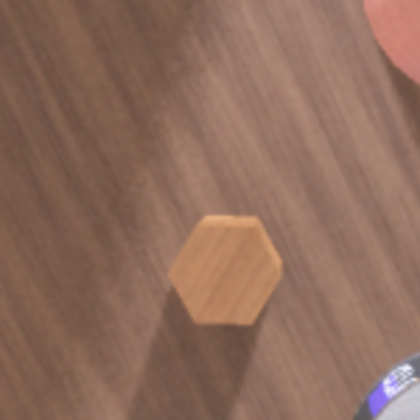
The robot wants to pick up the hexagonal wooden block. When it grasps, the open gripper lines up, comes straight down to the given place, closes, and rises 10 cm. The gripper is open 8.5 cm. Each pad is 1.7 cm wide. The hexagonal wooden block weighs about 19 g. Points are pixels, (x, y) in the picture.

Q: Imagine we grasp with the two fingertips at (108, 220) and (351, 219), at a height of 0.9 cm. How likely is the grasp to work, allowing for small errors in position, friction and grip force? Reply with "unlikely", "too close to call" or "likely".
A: too close to call
